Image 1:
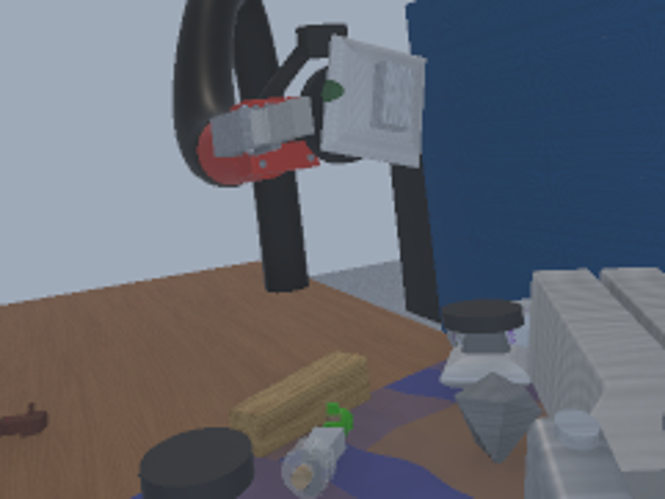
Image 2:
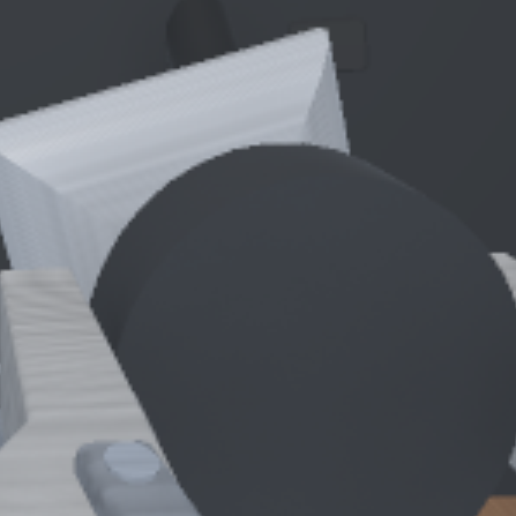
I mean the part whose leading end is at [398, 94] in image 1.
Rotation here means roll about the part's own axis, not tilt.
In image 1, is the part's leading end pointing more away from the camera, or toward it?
toward
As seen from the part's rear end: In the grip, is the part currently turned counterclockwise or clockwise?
counterclockwise
